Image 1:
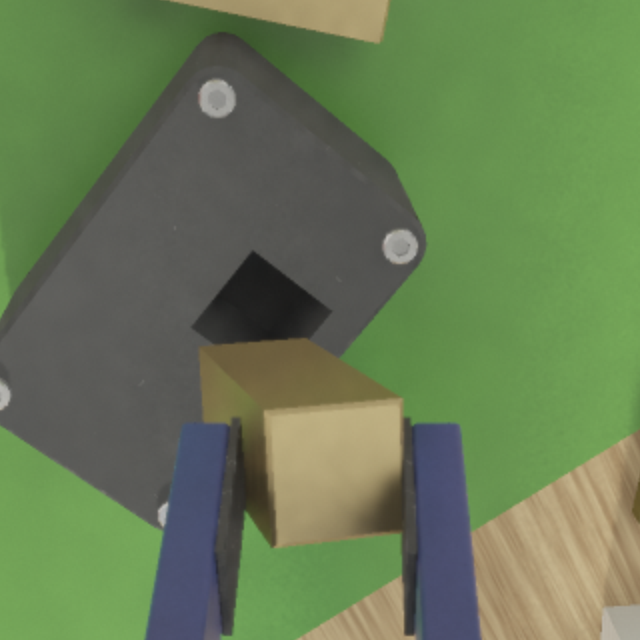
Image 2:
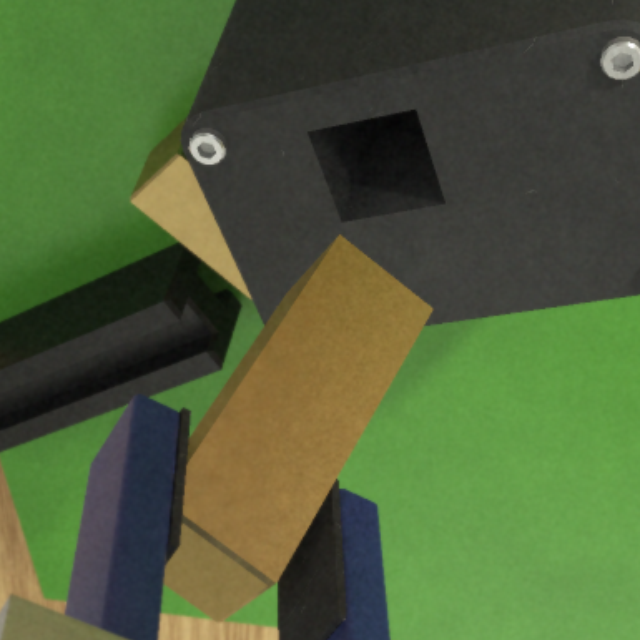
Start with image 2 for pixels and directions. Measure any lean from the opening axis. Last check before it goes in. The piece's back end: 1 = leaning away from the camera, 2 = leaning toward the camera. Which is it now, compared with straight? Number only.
1
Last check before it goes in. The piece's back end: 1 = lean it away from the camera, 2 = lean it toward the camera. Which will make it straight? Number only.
2
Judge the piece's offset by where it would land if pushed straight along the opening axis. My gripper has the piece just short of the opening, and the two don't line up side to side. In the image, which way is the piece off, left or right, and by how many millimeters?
Right, 2 mm
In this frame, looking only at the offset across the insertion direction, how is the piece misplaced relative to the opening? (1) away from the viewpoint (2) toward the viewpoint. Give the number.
2
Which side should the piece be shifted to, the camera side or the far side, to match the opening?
The far side, 1 mm.
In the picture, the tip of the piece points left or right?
right
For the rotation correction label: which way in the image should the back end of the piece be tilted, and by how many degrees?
Right, 14°
